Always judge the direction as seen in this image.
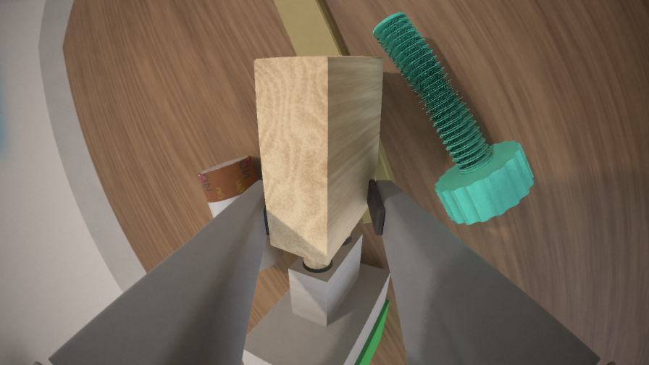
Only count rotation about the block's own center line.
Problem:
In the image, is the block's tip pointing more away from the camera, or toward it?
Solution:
away
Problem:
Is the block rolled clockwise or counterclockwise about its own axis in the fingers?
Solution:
clockwise
